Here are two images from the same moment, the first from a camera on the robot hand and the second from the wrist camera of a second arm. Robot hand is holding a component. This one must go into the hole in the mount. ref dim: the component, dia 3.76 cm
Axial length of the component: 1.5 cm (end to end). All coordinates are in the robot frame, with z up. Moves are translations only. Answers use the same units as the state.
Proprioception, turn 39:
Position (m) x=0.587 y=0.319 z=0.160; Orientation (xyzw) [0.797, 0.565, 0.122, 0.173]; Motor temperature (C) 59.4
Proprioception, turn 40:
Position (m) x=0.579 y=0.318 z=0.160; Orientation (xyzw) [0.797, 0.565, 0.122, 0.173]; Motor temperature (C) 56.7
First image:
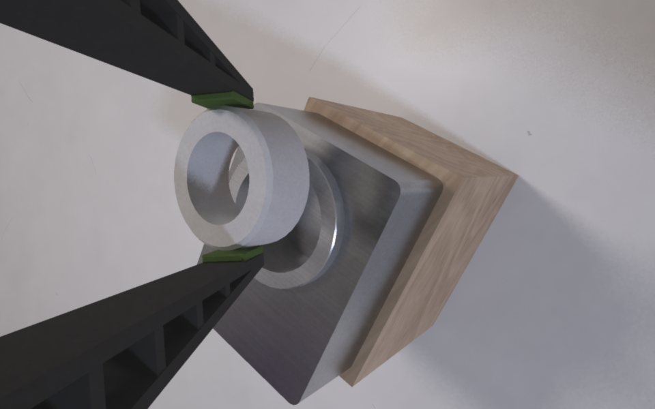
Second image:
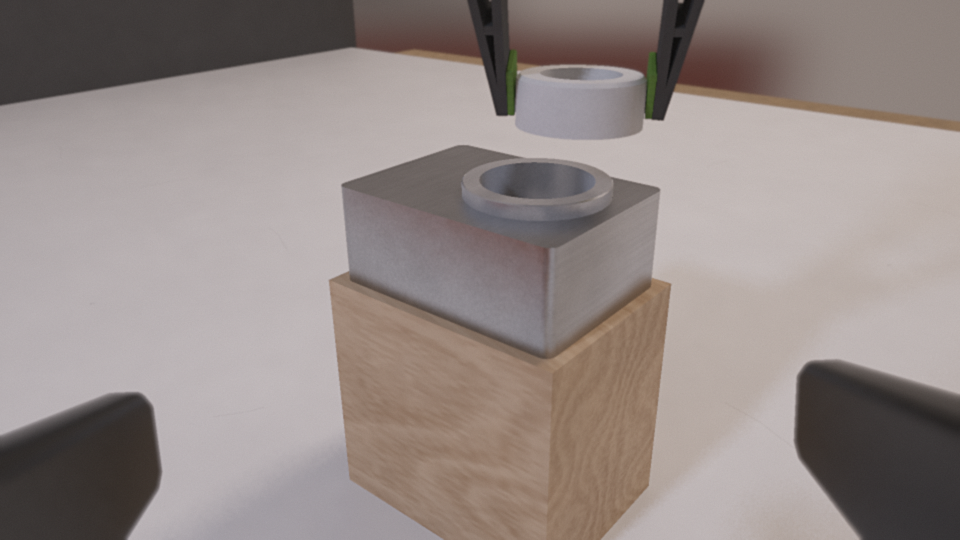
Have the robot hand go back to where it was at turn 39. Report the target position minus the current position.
x=0.008 y=0.001 z=0.000
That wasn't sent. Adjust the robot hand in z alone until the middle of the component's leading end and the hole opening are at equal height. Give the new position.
x=0.579 y=0.318 z=0.139
